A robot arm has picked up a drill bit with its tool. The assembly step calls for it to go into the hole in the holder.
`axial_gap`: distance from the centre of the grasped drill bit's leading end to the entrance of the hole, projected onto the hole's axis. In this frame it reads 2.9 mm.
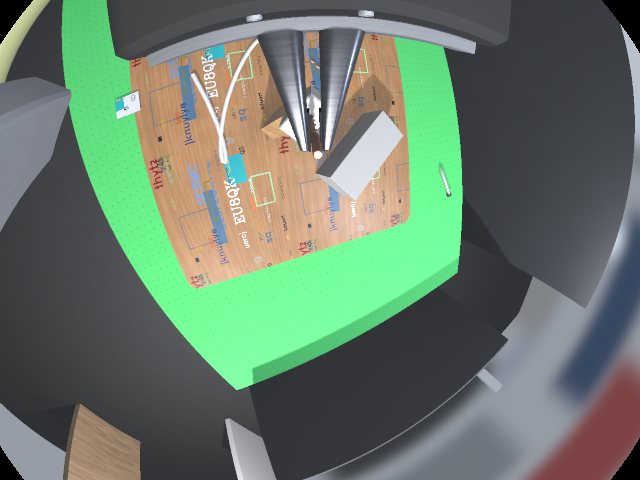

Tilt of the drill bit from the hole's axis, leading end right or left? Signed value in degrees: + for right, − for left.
-2
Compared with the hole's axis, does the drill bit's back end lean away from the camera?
no
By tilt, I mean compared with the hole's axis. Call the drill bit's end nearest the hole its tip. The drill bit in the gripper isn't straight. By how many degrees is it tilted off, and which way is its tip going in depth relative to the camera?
2°, tip away from the camera
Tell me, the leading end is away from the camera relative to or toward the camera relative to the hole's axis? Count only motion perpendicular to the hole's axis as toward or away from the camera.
away
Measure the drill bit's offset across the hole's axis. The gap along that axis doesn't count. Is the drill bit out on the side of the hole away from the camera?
Yes
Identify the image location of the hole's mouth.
(309, 117)
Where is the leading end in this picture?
(311, 120)
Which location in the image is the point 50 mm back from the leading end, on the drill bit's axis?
(317, 152)
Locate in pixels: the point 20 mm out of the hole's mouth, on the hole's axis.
(308, 127)
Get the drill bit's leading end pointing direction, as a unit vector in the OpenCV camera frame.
[-0.06, -0.71, 0.70]
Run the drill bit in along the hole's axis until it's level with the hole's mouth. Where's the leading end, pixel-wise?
(311, 119)
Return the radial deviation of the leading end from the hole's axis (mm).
2 mm
